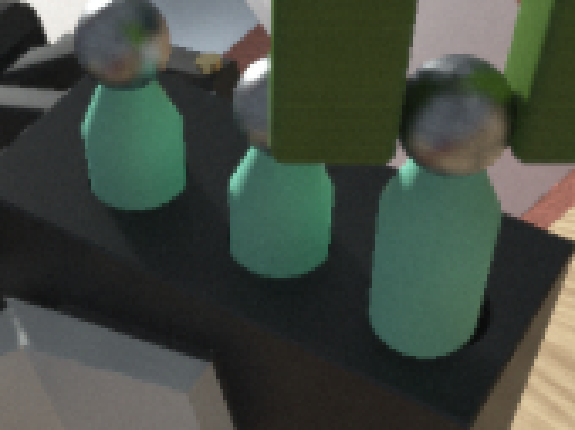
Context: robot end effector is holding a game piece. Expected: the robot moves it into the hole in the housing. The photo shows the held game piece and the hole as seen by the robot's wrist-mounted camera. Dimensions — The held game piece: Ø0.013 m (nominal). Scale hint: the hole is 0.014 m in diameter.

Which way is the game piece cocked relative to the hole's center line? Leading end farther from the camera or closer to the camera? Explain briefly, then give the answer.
Leading end at (422, 315)
30 mm back along its center line: (451, 137)
If it were straight, that would be at (461, 127)
The difference has a component of 11.2 px closer to the camera
At about 6.81 px/mm, that's 11.2 / 6.81 = 1.6 mm
Its tail end leans asin(1.6 / 30) = 3° that way, so its leading end points farther from the camera
Final answer: Farther
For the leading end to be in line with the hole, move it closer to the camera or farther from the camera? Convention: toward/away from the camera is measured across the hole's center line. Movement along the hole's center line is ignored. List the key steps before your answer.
Leading end at (422, 315), hole at (436, 307)
Gap along the axis ≈ 1.0 mm
Pushed straight in, it lands at (421, 320)
Its miss has a component of 15.9 px closer to the camera
Scale that way ≈ 6.25 px/mm
Offset = 15.9 / 6.25 = 2.5 mm
Final answer: Farther
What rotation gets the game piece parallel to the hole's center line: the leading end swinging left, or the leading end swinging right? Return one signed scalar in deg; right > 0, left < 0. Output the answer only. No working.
-1
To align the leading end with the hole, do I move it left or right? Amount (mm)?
1.4 mm right
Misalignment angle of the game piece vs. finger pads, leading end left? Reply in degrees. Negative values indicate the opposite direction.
-2
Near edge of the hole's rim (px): (426, 350)
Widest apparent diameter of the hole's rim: 113 px
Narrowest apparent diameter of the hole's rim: 86 px
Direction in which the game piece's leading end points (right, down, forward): [0.04, 0.55, 0.83]
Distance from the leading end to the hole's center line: 2.9 mm
